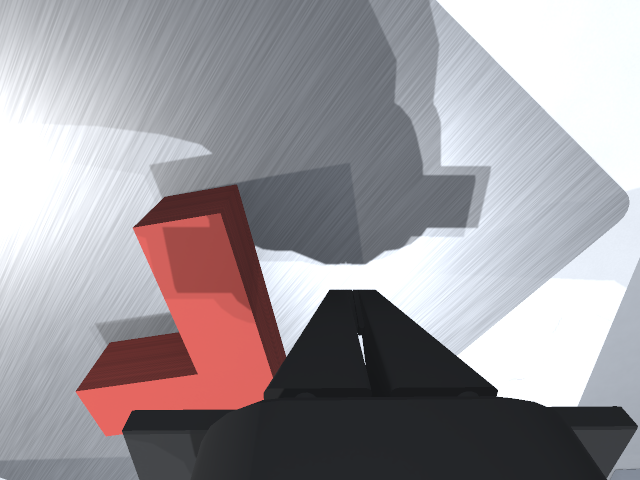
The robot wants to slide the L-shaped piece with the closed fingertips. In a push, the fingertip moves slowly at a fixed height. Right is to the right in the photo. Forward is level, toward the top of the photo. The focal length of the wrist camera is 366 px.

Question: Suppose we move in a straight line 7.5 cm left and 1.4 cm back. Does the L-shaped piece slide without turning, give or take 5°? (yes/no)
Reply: no

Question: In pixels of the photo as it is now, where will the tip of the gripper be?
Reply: (165, 322)

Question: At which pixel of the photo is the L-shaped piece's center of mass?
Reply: (202, 336)

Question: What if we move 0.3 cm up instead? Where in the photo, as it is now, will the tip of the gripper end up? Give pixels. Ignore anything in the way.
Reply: (352, 297)

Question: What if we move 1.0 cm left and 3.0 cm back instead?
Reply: (326, 350)

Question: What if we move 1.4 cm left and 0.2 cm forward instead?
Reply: (315, 289)
